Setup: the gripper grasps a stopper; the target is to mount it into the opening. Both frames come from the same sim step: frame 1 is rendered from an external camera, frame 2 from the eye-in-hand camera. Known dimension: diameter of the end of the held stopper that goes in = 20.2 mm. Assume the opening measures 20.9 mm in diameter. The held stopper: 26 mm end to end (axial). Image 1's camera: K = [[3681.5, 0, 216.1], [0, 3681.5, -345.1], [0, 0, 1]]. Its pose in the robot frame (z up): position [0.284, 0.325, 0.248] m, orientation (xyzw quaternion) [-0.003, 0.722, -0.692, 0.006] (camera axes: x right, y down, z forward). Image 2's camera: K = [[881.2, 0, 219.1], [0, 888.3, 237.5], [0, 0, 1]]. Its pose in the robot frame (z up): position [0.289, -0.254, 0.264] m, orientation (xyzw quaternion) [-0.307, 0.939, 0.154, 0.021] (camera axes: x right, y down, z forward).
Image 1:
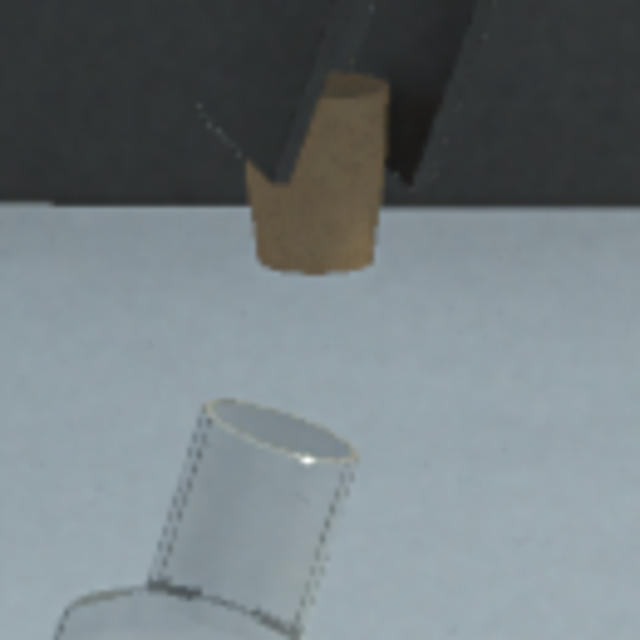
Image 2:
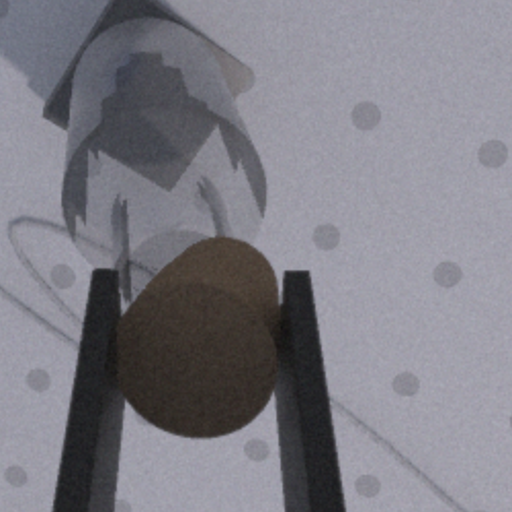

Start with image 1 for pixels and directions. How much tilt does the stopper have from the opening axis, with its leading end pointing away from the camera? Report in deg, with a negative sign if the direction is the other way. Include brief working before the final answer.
If it were straight, the stopper would be seen about 79° from end-on
It's seen about 76° from end-on
Its rear end leans 79 - 76 = 3° toward the camera, so its leading end points away from the camera
So: 3
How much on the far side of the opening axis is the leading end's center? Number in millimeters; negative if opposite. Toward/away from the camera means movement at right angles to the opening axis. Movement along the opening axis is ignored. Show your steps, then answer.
Image 1: leading end at [315, 260], opening at [281, 430]
Image 2: leading end at [223, 289], opening at [178, 282]
Let g be the gap along the axis, d the offset away from image 1's camera, and s the offset to the right in image 1
s ≈ -2.8 mm
In image 1 it looks 24.5 mm out along the axis: 0.97 g + 0.23 d = 24.5
In image 2 it looks 6.6 mm across the axis (right is positive): 0.72 d + 0.69 s = 6.6
Solving: g = 22.4 mm, d = 11.8 mm
So: 11.8
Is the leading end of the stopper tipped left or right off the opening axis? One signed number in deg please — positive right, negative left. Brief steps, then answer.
Leading end at [315, 260]
20 mm back along its center line: [314, 125]
If it were straight, that would be at [356, 130]
The difference has a component of 41.4 px left
At about 6.89 px/mm, that's 41.4 / 6.89 = 6.0 mm
Its rear end leans asin(6.0 / 20) = 17° that way, so its leading end points right
So: 17
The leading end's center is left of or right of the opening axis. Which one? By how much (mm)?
2.8 mm left
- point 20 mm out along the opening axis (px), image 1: [323, 297]
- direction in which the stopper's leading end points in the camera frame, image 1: [0.01, 1.00, 0.07]
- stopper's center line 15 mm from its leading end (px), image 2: [207, 328]
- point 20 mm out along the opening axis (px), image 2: [188, 343]
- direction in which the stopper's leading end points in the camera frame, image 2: [0.15, -0.30, 0.94]
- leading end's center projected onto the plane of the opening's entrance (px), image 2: [207, 226]
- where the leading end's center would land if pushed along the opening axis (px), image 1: [269, 405]
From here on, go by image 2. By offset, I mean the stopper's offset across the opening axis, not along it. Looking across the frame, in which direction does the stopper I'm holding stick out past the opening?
To the right.
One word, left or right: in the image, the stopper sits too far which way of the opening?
right
